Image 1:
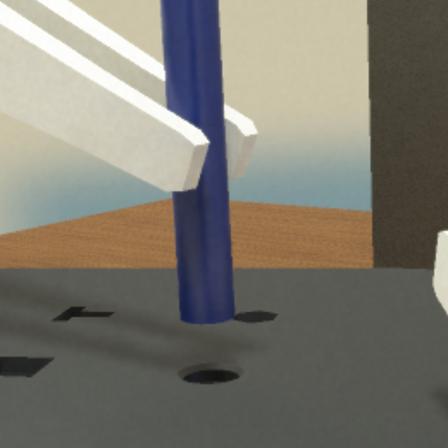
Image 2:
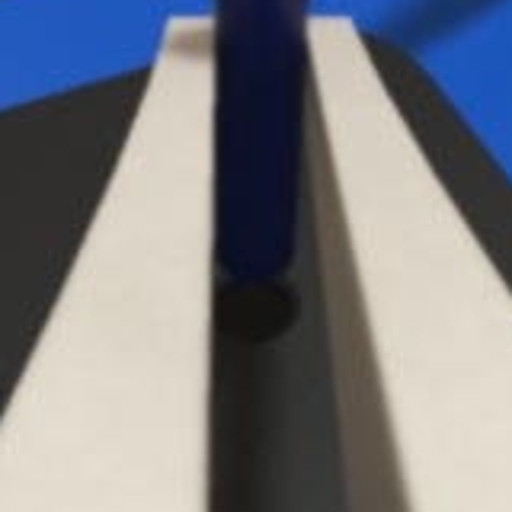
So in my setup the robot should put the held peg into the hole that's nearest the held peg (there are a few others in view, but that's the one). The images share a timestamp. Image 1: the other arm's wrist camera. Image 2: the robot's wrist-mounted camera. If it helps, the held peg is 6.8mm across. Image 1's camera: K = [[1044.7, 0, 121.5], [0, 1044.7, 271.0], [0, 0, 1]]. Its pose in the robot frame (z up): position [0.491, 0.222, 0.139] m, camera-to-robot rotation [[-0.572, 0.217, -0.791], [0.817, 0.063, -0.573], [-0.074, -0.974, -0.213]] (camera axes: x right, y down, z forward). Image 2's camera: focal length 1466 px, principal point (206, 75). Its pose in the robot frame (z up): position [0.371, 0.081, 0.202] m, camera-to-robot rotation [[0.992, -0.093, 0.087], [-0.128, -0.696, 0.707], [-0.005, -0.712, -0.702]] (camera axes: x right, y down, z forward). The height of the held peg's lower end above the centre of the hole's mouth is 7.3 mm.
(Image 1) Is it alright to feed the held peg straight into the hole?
Yes. It's lined up and straight, so slide it straight in.
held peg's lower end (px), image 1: (207, 316)
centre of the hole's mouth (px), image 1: (210, 373)
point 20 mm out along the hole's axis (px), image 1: (201, 215)
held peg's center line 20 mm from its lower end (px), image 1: (198, 155)
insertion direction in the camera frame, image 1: [0.07, 0.97, 0.21]
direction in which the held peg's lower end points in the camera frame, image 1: [0.07, 0.97, 0.21]
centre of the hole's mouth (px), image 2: (252, 302)
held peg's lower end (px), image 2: (254, 250)
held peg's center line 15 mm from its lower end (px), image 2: (257, 127)
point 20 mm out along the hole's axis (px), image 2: (257, 147)
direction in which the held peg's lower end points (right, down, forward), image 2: [0.01, 0.71, 0.70]
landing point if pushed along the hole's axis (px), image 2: (252, 302)
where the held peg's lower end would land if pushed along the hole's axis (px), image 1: (210, 373)
